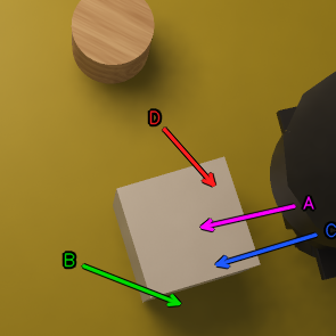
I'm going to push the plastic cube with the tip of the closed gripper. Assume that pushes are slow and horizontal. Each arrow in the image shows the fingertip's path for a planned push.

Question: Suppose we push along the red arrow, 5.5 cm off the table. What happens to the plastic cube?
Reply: It slides, and turns clockwise by about 25° (seen from above).
